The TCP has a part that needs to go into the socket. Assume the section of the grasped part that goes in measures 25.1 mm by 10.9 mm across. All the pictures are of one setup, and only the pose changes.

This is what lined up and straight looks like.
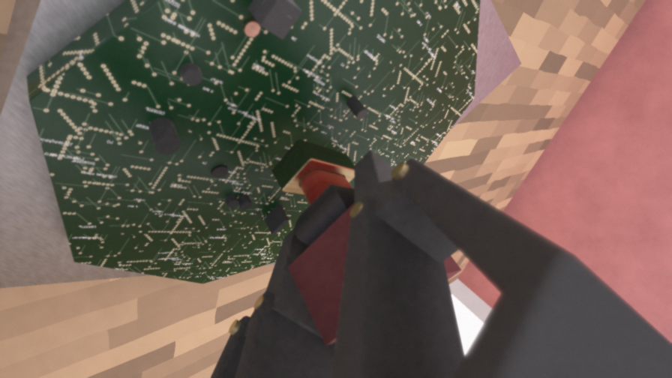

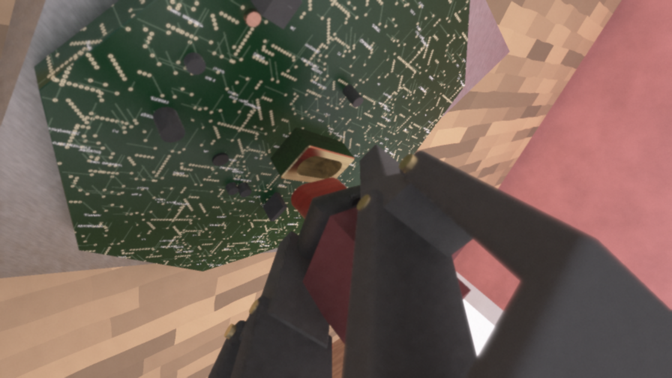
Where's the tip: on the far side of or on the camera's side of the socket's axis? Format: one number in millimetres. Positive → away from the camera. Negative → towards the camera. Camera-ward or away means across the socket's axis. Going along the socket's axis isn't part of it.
0.1
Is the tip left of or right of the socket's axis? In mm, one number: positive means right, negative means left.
-7.0
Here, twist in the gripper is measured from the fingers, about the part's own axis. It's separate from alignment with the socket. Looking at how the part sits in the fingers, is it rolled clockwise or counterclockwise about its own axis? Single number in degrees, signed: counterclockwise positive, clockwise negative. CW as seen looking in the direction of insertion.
19
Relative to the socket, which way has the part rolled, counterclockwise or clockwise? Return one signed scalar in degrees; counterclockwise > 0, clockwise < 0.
19
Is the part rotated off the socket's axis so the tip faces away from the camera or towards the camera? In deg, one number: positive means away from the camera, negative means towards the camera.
5
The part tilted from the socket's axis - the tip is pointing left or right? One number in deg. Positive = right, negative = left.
-10
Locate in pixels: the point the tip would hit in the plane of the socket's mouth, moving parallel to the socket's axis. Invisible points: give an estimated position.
(306, 177)
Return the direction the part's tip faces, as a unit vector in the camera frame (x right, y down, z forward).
[-0.62, -0.61, 0.49]

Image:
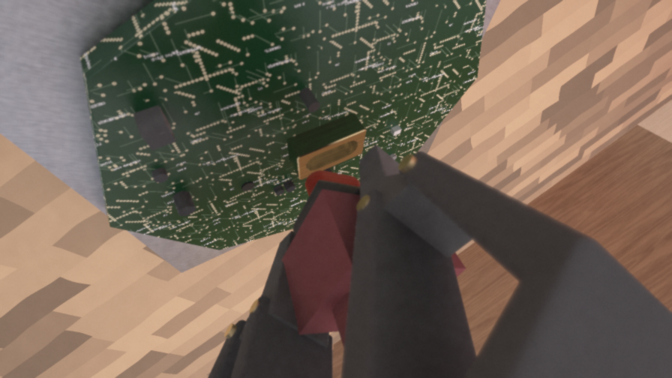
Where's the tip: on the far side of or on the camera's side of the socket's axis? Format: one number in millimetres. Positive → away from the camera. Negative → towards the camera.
-1.8
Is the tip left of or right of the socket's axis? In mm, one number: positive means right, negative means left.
-6.1
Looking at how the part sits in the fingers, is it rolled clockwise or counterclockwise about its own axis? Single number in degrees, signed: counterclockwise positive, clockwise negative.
14
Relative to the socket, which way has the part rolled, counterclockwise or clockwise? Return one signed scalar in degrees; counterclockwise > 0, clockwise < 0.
-32
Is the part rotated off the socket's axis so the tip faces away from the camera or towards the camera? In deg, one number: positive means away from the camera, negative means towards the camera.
19
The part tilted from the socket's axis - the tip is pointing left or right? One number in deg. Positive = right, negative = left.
5
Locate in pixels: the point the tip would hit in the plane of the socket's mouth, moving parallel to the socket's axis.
(319, 161)
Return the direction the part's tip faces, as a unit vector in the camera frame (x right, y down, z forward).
[-0.29, -0.67, 0.68]

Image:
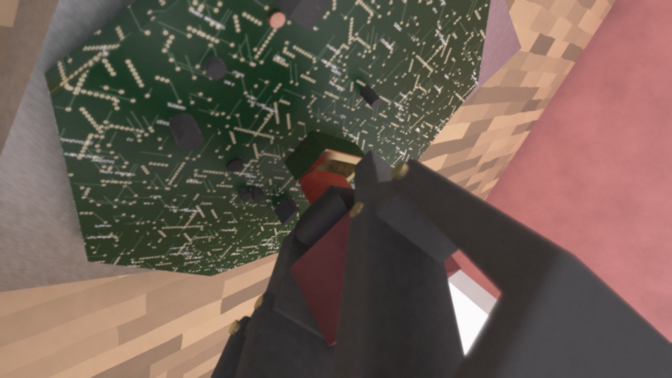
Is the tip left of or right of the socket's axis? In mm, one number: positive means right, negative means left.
-6.6
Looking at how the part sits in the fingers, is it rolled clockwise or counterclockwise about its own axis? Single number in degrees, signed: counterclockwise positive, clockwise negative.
0
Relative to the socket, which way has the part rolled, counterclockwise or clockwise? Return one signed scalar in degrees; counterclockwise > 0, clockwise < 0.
0
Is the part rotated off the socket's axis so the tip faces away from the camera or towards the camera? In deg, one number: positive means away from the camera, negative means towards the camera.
2
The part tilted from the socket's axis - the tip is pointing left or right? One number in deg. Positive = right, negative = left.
1
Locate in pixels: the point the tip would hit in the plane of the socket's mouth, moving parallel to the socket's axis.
(322, 180)
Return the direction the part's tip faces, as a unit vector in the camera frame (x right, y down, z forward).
[-0.49, -0.75, 0.45]

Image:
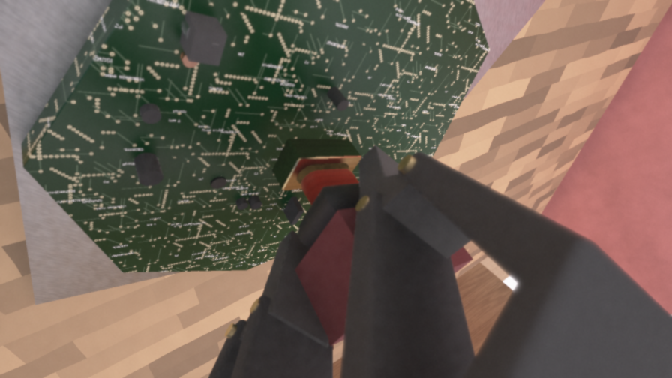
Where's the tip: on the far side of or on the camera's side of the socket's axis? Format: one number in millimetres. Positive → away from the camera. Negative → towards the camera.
0.1
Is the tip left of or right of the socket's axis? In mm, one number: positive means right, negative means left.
-0.1
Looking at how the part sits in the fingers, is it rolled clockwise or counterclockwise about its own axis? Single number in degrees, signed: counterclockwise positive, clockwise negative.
16
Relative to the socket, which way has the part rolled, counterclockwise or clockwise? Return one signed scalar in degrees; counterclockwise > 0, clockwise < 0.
0
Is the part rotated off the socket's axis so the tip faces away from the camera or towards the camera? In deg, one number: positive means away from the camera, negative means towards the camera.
0
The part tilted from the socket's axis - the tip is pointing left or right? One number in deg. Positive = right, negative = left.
0
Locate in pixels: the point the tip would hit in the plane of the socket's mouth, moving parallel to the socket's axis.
(323, 173)
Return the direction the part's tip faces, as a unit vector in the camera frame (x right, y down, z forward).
[-0.47, -0.74, 0.47]

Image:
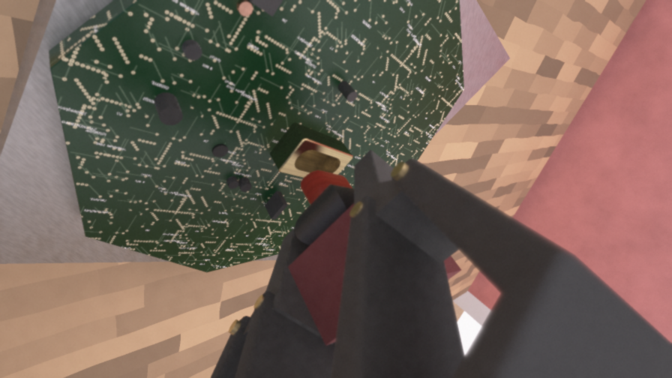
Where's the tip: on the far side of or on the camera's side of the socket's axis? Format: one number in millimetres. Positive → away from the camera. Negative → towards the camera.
-2.9
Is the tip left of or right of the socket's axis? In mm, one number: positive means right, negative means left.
-2.3
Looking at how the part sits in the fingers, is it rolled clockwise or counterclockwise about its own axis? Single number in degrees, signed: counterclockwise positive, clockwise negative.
0
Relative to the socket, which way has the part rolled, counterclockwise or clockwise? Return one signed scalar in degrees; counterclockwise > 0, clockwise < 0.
0
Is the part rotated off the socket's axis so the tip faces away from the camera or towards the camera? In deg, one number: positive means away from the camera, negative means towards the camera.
-4
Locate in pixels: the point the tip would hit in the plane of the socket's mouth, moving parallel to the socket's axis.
(311, 163)
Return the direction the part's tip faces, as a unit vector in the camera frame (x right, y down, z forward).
[-0.47, -0.75, 0.47]
